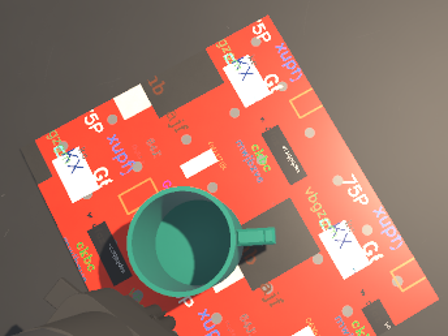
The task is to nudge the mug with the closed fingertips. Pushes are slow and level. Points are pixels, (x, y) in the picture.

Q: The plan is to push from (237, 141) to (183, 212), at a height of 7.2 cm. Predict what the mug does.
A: It slides, and turns counterclockwise by about 15° (seen from above).
